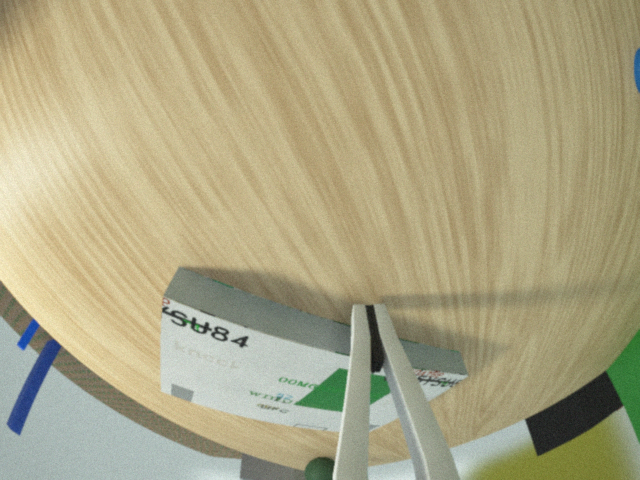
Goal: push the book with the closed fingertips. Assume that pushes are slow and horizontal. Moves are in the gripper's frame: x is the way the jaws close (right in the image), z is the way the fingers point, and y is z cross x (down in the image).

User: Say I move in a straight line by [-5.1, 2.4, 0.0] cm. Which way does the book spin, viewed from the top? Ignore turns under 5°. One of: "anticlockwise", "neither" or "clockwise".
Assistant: anticlockwise

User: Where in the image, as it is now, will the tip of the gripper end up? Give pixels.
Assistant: [274, 338]

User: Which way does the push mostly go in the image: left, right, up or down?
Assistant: left

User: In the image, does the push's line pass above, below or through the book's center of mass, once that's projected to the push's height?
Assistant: Above it
